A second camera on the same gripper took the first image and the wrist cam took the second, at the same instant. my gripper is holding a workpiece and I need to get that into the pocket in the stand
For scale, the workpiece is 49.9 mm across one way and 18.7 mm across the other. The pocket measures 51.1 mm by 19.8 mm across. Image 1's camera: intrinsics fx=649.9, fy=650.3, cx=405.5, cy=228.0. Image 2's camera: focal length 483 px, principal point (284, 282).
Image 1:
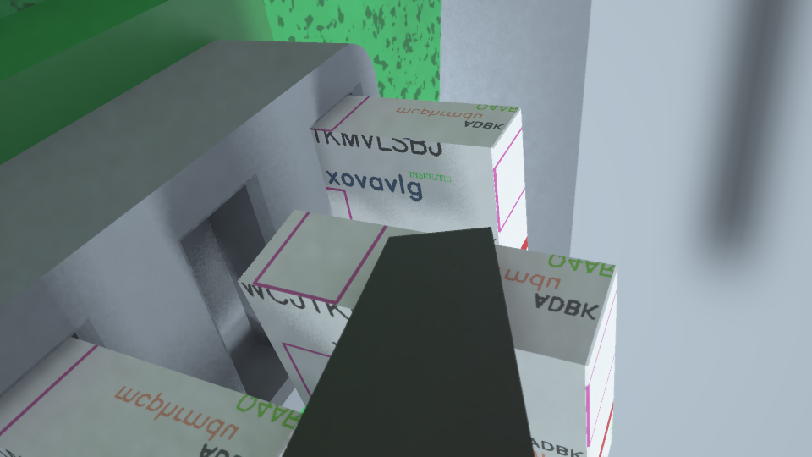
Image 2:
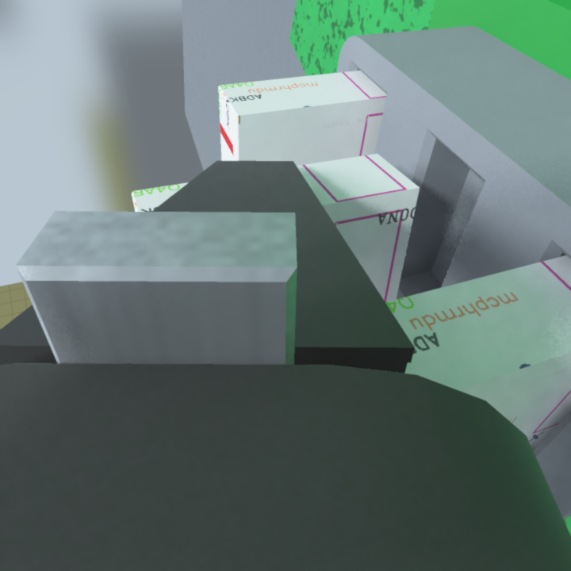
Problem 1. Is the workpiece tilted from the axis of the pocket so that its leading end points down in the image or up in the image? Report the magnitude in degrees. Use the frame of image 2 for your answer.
0 deg
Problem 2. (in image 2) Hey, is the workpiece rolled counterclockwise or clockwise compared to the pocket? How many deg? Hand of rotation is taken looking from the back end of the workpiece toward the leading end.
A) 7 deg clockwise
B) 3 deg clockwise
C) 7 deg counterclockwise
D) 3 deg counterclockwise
C
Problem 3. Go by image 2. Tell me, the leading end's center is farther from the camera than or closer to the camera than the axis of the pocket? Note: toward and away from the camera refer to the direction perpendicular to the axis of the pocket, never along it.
closer
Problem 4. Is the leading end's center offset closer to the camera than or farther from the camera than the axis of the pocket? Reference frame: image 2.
closer
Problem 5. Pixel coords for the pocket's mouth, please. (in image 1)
(258, 309)
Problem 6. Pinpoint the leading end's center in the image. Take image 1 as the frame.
(306, 330)
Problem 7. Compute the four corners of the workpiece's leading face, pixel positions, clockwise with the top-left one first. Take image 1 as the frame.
(292, 209), (357, 365), (318, 433), (235, 280)
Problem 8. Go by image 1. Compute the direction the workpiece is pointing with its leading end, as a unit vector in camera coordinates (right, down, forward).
[-0.89, -0.15, 0.43]
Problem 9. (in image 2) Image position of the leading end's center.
(383, 256)
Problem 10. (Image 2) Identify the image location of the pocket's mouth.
(424, 241)
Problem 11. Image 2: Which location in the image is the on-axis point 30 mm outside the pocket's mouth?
(324, 264)
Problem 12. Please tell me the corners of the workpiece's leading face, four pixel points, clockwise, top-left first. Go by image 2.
(378, 153), (420, 187), (386, 346), (356, 305)
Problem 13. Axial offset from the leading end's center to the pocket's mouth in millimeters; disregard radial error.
13.9 mm
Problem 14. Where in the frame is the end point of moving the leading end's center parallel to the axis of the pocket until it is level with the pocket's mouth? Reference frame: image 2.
(428, 246)
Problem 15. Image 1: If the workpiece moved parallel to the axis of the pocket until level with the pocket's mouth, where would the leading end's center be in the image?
(253, 316)
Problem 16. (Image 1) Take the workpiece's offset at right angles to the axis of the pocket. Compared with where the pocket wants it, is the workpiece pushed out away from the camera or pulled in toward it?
Pulled in
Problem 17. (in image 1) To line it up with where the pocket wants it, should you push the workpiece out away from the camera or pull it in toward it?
Push out
